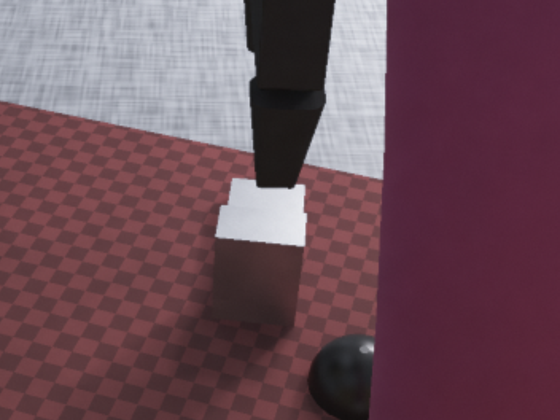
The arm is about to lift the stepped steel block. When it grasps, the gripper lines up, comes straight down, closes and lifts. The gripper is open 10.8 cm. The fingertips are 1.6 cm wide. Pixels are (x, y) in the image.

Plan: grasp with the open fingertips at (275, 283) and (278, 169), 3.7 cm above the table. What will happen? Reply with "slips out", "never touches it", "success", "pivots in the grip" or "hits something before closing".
success
